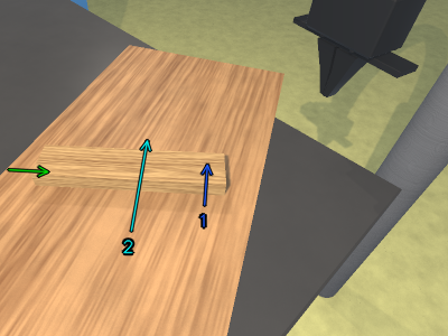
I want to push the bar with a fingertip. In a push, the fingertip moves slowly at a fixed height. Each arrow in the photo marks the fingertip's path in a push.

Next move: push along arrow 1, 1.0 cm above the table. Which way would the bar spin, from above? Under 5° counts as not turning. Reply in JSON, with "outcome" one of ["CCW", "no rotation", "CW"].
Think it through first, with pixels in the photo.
The push goes from [204, 205] to [207, 165].
In the photo, it goes mostly up.
The center of mass is at [131, 169].
The push's line passes right of the center of mass.
Pushing up, right of the center of mass, turns it counterclockwise.
Answer: {"outcome": "CCW"}
